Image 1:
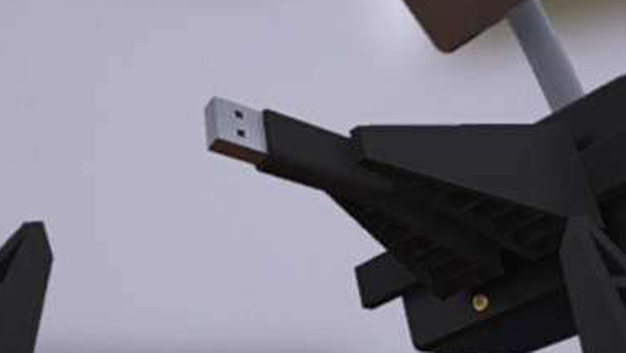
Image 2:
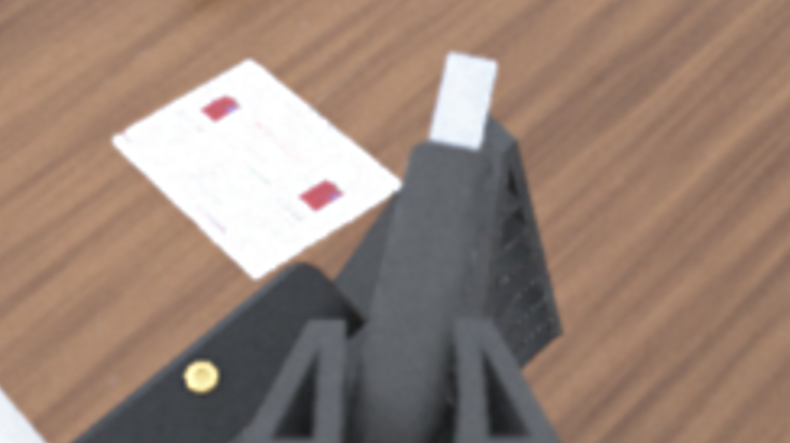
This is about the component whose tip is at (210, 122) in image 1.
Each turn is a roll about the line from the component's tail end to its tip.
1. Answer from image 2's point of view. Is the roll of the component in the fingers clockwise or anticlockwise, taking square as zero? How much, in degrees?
7° clockwise
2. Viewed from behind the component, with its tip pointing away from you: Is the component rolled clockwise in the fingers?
yes
